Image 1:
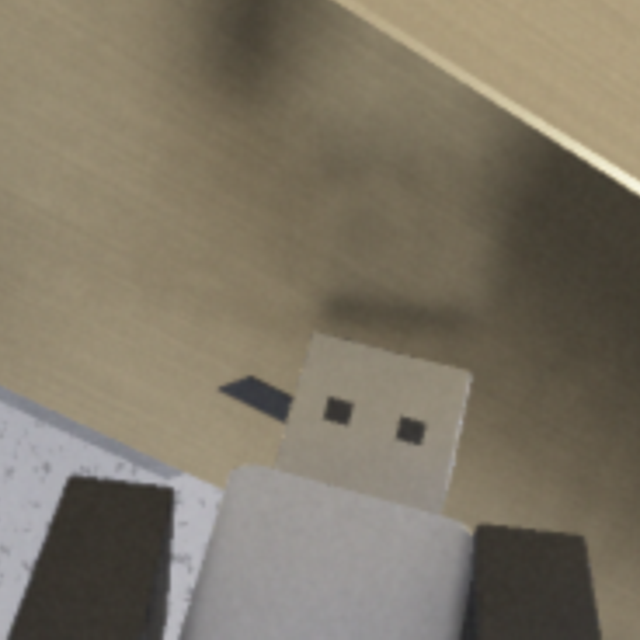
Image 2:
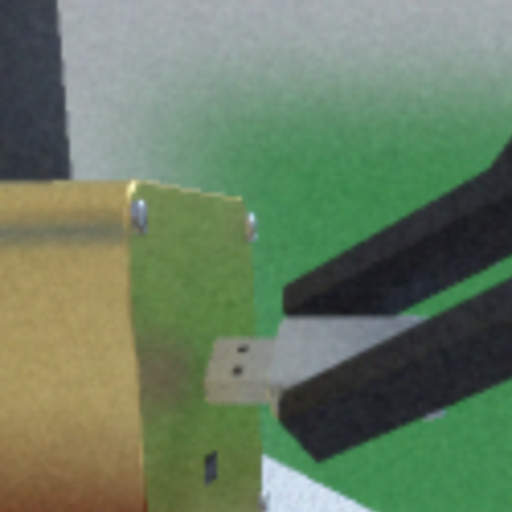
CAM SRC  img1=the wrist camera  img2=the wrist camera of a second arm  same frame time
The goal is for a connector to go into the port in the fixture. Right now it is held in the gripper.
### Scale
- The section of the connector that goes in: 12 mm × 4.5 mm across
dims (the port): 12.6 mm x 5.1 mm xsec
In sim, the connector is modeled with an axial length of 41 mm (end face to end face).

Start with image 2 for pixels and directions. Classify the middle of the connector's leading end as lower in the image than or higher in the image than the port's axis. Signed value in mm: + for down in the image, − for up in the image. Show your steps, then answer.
Tip at (211, 370), port at (211, 467)
Gap along the axis ≈ 1.9 mm
Pushed straight in, it lands at (201, 370)
Its miss has a component of 97.7 px up in the image
Scale that way ≈ 5.77 px/mm
Offset = 97.7 / 5.77 = 16.9 mm
Final answer: -16.9

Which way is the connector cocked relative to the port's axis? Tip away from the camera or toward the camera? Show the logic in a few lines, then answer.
If it were straight, the connector would be seen about 79° from end-on
It's seen about 73° from end-on
Its back end leans 79 - 73 = 6° toward the camera, so its tip points away from the camera
Final answer: Away

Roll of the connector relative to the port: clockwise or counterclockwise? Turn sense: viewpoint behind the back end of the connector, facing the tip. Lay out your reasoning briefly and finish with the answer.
Across its tip, its midline runs from (208, 360) to (214, 380)
Matched to the port, that would run from (211, 356) to (212, 383)
So it's rolled about 37° counterclockwise
Final answer: Counterclockwise

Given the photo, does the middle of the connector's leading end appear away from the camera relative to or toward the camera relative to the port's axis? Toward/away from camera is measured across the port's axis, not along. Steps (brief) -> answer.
Image 2: tip at (211, 370), port at (211, 467)
Image 1: tip at (390, 364), port at (292, 412)
Let g be the gap along the axis, d the offset away from image 2's camera, and s the offset downward in image 2
s ≈ -16.9 mm
In image 2 it looks 0.7 mm out along the axis: 0.98 g + 0.19 d + 0.01 s = 0.7
In image 1 it looks 6.5 mm across the axis (right is positive): 0.77 d - 0.64 s = 6.5
Solving: g = 2.0 mm, d = -5.6 mm
Final answer: Toward
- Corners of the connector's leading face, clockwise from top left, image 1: (313, 328), (472, 370), (466, 400), (310, 358)
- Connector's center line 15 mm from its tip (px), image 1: (340, 562)
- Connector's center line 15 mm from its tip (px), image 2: (295, 369)
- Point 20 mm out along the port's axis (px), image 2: (320, 466)
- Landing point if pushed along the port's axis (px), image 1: (393, 340)

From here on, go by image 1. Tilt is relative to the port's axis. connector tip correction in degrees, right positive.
-5

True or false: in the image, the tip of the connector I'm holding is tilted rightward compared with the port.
True
